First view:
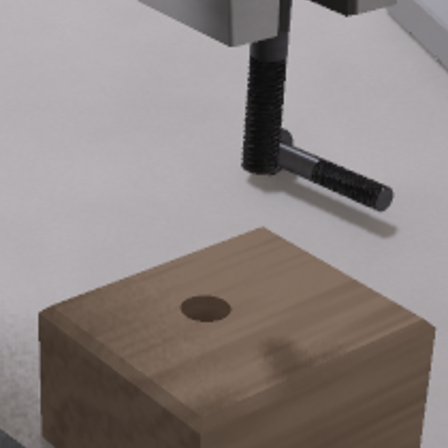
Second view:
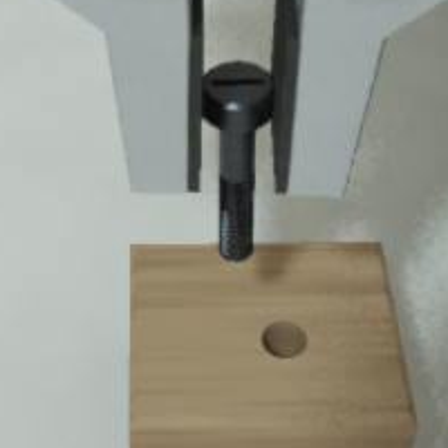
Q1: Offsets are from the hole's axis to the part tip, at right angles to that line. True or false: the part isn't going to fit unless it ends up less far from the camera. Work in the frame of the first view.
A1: True
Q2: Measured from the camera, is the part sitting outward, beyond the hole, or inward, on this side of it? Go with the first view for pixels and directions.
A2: Outward
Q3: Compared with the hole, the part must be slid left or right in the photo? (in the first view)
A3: Left
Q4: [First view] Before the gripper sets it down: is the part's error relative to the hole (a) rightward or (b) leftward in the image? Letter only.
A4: a
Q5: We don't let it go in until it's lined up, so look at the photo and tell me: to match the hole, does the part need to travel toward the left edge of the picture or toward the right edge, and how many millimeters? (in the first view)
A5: Toward the left edge, 5.1 mm
